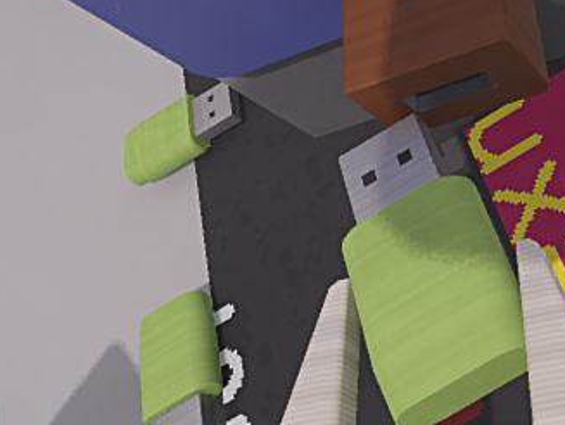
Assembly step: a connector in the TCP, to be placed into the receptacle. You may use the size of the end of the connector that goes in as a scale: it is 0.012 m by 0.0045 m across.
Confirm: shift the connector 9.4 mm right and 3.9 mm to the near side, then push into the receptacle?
Not yet. Swing the connector's back end 14 degrees left and 12 degrees to the far side, pivoting on its tip. Turn it 4 degrees counterclockwise, as seen from its back end. Then make that move, and push it straight in.
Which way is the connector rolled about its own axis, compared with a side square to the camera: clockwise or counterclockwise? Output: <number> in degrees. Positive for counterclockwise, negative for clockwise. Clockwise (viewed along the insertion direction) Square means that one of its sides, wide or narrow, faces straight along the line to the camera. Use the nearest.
17
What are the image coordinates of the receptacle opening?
(449, 92)
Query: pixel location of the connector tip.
(383, 141)
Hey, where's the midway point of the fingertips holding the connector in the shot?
(435, 266)
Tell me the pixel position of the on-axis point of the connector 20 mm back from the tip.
(428, 272)
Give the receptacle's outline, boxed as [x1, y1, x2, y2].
[400, 71, 499, 113]
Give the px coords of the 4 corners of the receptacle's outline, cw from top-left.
(400, 98), (484, 71), (499, 86), (418, 113)
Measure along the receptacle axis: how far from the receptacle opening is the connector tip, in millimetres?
4.5 mm
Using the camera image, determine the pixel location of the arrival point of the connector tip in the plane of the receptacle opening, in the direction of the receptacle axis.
(382, 112)
